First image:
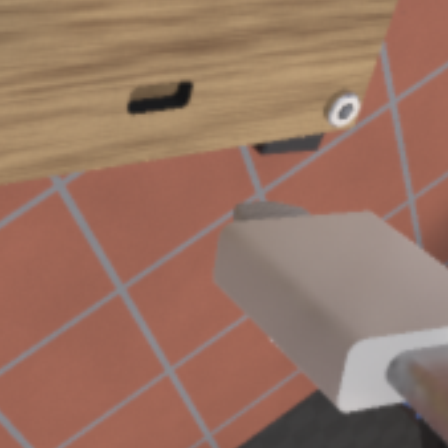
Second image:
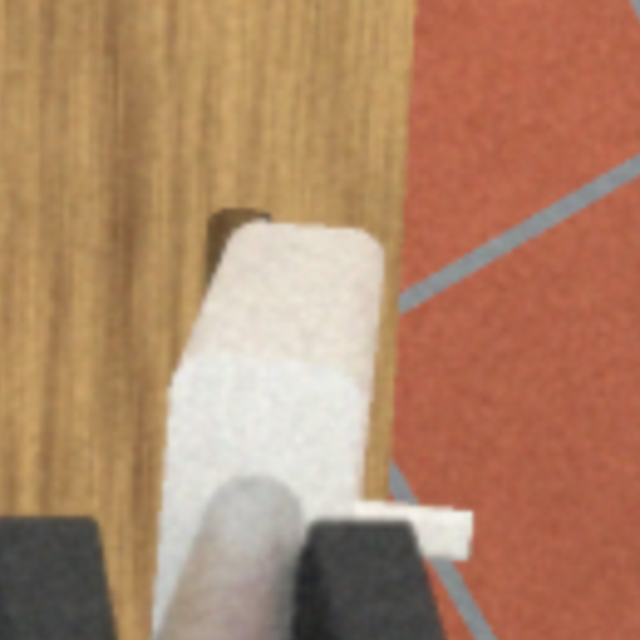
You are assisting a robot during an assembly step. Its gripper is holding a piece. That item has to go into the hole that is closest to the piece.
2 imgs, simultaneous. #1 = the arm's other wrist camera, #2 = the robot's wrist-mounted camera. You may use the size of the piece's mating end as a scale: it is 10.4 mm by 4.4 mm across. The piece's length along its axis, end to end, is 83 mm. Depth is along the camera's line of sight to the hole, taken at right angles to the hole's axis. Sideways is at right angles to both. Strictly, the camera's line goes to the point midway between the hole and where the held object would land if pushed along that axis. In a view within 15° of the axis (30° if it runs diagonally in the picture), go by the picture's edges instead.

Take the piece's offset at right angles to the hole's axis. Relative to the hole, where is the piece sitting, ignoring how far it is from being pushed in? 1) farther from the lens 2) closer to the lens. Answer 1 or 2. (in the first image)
2
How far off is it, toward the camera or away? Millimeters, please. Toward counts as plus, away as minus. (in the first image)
+1.4 mm
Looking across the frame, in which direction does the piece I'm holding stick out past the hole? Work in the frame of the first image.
To the left.
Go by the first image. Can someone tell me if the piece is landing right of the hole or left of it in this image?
It's landing left of it.
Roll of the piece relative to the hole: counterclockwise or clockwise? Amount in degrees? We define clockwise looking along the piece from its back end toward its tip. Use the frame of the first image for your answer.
2° clockwise
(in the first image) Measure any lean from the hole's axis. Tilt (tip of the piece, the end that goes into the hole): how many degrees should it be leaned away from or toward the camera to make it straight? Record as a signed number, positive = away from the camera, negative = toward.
-15°
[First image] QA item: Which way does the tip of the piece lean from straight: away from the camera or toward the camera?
The tip leans 15° away from the camera.
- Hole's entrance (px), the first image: (160, 97)
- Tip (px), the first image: (253, 211)
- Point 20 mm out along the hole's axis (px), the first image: (235, 178)
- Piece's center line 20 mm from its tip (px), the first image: (335, 281)
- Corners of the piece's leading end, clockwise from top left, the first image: (234, 203), (275, 200), (272, 218), (231, 222)
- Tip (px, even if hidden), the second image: (302, 368)
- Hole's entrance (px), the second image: (237, 285)
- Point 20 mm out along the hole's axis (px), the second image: (286, 323)
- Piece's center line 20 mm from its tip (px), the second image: (277, 468)
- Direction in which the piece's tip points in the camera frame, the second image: [0.27, -0.28, 0.92]
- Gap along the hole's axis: 27.0 mm
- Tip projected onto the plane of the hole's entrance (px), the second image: (234, 310)
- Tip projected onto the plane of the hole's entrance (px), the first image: (150, 98)
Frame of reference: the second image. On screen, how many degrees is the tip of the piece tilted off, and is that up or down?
7°, up
